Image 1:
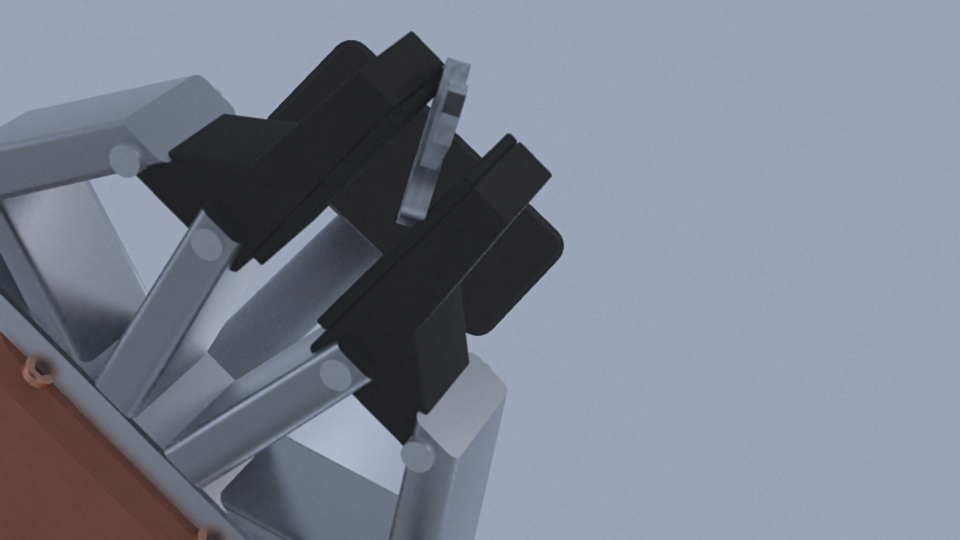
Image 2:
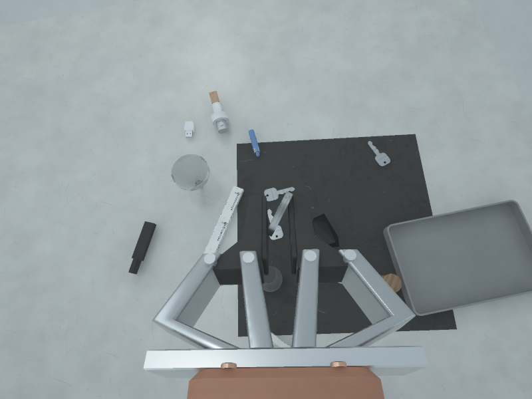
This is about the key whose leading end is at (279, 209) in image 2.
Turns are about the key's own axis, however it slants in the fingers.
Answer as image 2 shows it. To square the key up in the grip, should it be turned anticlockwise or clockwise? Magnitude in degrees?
Anticlockwise, 29°
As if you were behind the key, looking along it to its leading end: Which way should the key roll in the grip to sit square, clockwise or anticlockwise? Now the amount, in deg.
Anticlockwise, 29°
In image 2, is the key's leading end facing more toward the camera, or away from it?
Away
